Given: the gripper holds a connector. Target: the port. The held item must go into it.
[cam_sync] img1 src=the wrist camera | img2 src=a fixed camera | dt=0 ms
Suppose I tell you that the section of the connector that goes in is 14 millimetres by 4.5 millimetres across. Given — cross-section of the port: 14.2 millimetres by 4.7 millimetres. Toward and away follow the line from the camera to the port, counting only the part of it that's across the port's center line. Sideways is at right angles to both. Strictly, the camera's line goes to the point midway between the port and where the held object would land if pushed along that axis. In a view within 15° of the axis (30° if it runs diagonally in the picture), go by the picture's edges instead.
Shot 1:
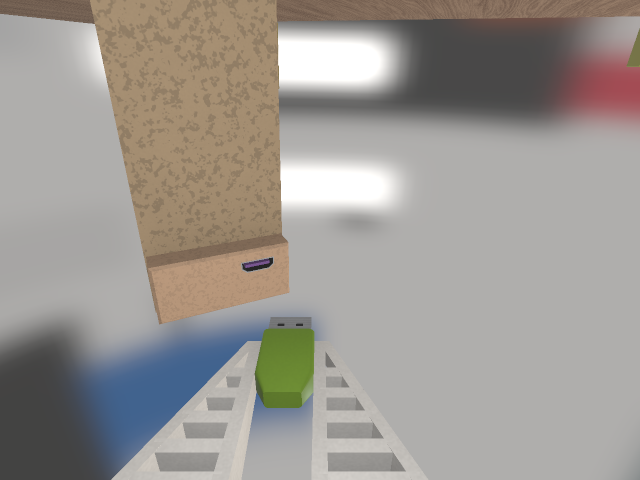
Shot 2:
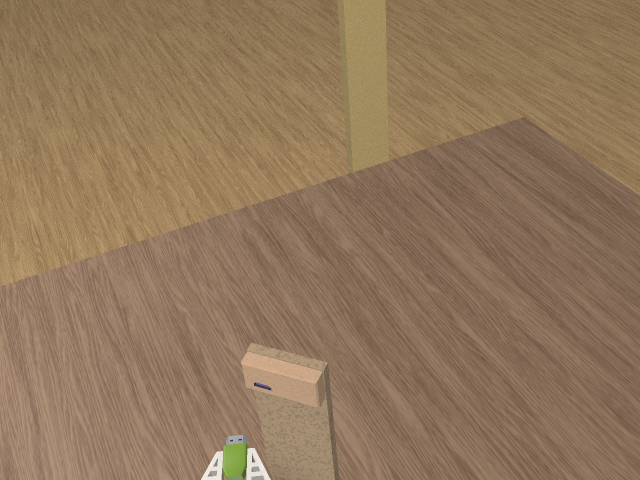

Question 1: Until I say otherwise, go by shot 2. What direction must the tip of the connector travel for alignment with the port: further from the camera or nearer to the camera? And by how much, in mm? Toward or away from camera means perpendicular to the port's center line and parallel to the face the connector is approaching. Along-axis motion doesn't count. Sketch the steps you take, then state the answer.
Shot 2: tip at (236, 437), port at (262, 386)
Shot 1: tip at (291, 322), port at (258, 265)
Let g be the gap along the axis, d the offset away from shot 2's camera, and s the offset to the right in shot 2
s ≈ 2.7 mm
In shot 2 it looks 38.4 mm out along the axis: 0.83 g + 0.55 d = 38.4
In shot 1 it looks 22.8 mm out along the axis: 0.55 g - 0.52 d - 0.66 s = 22.8
Solving: g = 45.6 mm, d = 1.0 mm
Final answer: 1.0 mm nearer
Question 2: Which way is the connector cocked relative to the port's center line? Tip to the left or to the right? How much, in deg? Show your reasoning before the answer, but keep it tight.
Tip at (236, 437)
30 mm back along its center line: (235, 474)
If it were straight, that would be at (215, 472)
The difference has a component of 18.1 px to the right
At about 1.52 px/mm, that's 18.1 / 1.52 = 11.9 mm
Its back end leans asin(11.9 / 30) = 23° that way, so its tip points to the left
Final answer: 23° left
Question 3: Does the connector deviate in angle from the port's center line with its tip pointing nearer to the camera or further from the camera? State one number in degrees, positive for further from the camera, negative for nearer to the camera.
11
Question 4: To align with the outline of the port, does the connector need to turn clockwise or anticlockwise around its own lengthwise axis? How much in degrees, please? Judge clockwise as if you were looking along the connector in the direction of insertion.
1° clockwise
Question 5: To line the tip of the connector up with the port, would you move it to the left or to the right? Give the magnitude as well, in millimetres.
2.7 mm left
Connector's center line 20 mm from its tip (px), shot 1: (286, 364)
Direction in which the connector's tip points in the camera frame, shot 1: [0.00, -0.42, 0.91]
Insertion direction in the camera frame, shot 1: [-0.44, -0.40, 0.81]
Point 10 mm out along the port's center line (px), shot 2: (256, 396)
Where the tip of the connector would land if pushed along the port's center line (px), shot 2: (265, 388)
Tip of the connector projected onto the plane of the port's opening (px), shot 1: (253, 262)
